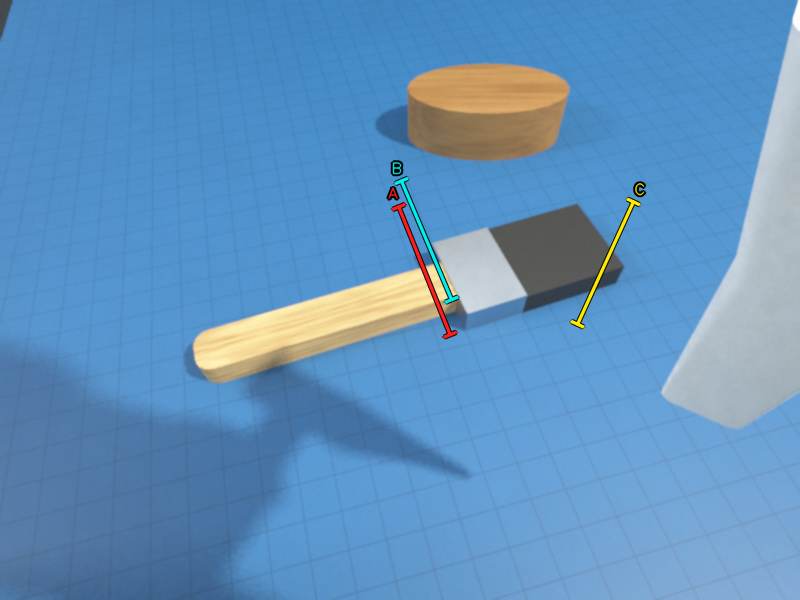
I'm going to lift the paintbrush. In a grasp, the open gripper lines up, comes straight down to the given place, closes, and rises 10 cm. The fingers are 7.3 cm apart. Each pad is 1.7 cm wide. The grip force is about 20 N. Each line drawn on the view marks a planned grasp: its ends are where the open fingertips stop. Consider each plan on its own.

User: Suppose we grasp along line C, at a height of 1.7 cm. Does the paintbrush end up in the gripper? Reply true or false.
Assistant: false

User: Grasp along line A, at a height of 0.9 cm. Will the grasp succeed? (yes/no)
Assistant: yes
